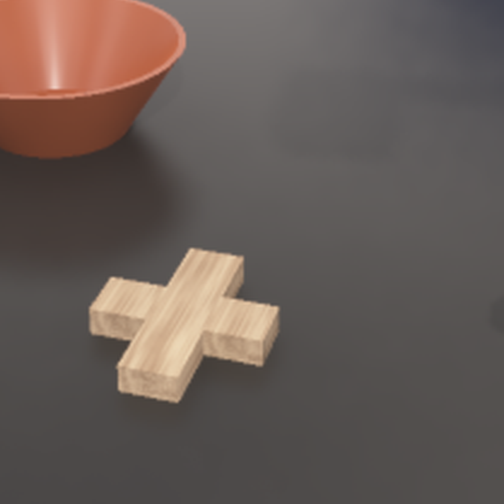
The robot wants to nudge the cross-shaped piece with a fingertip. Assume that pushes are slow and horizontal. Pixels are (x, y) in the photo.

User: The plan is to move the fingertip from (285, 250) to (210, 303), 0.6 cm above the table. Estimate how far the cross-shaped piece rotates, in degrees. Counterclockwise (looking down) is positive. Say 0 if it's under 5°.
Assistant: 6
